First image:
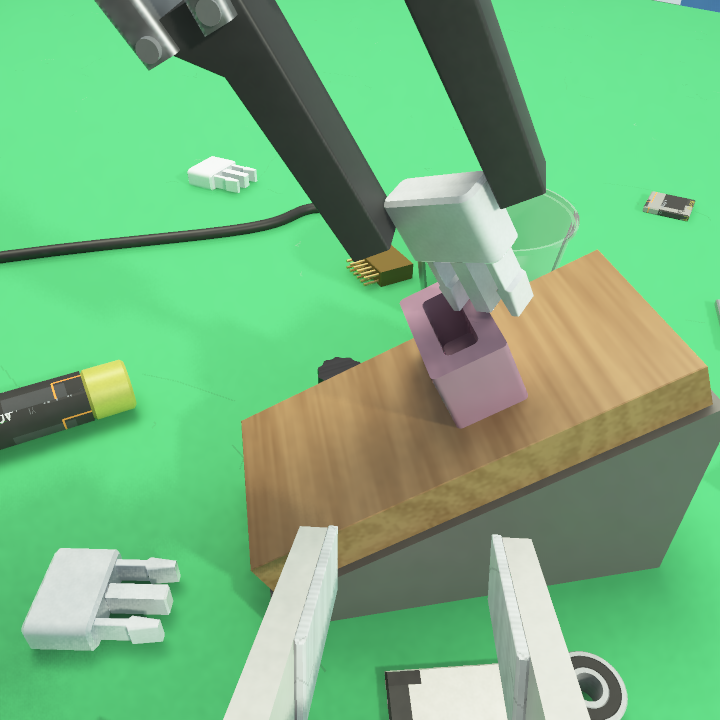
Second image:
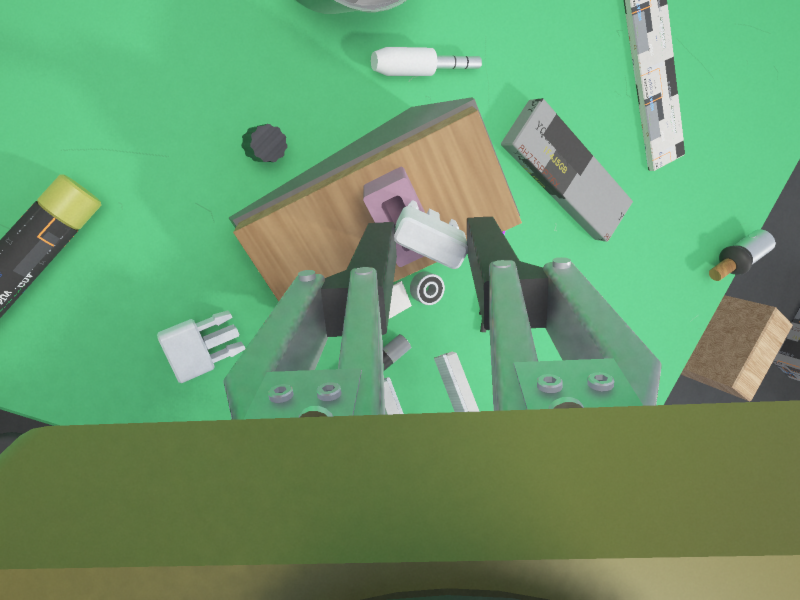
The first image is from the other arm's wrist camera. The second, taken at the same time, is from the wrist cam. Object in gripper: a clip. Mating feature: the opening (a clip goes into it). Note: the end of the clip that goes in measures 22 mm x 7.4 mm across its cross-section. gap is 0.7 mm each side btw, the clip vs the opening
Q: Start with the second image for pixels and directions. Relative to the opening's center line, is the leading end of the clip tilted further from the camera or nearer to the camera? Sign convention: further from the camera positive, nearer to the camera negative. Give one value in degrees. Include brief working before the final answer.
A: If it were straight, the clip would be seen about 19° from end-on
It's seen about 15° from end-on
Its tail end leans 19 - 15 = 4° nearer to the camera, so its leading end points further from the camera
So: +4

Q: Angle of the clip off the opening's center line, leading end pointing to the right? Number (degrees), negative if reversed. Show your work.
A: Leading end at (430, 218)
30 mm back along its center line: (431, 241)
If it were straight, that would be at (439, 245)
The difference has a component of 6.9 px to the left
At about 2.83 px/mm, that's 6.9 / 2.83 = 2.4 mm
Its tail end leans asin(2.4 / 30) = 5° that way, so its leading end points to the right
So: +5

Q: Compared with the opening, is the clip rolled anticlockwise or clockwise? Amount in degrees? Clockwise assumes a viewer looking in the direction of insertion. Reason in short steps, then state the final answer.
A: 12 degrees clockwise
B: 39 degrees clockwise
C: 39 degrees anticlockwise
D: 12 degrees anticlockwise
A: Across its leading end, its midline runs from (408, 208) to (451, 228)
Matched to the opening, that would run from (419, 196) to (440, 239)
So it's rolled about 39° anticlockwise
So: C

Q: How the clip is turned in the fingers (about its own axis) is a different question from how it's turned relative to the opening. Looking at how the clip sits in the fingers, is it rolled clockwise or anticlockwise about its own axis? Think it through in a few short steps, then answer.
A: Across its leading end, its midline runs from (408, 208) to (451, 228)
Square in the fingers, that would run from (405, 219) to (454, 217)
So it's rolled about 29° clockwise
So: clockwise

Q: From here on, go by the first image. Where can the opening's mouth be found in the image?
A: (448, 321)

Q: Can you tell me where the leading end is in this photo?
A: (492, 303)

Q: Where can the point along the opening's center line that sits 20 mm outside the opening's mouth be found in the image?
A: (419, 259)

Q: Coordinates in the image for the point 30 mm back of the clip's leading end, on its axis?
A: (439, 201)

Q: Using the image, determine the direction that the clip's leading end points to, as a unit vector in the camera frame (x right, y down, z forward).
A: [0.49, 0.69, 0.54]

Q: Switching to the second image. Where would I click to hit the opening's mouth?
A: (402, 224)

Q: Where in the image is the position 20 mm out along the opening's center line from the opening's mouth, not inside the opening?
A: (405, 241)

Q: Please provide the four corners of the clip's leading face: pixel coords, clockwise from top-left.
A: (412, 199), (456, 220), (447, 236), (404, 216)

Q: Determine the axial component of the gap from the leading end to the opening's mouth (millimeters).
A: 1.3 mm

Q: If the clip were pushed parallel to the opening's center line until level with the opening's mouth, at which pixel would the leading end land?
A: (429, 217)

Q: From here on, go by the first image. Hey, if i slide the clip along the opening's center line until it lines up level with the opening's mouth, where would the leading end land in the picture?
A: (493, 306)
